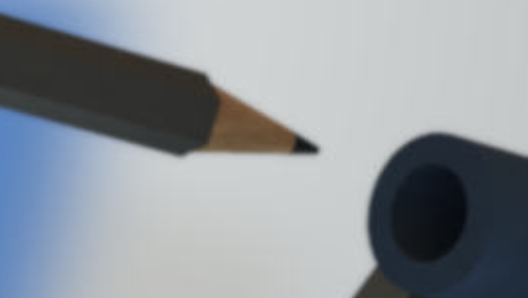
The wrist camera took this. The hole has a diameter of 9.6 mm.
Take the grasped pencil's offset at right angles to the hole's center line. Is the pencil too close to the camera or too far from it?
Too far

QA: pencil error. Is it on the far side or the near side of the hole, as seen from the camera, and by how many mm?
Far side, 9 mm

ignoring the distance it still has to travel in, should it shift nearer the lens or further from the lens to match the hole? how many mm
nearer the lens, 9 mm

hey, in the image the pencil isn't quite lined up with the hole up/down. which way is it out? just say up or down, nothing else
up

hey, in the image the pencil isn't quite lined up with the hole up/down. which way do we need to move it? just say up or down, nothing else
down

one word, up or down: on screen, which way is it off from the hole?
up
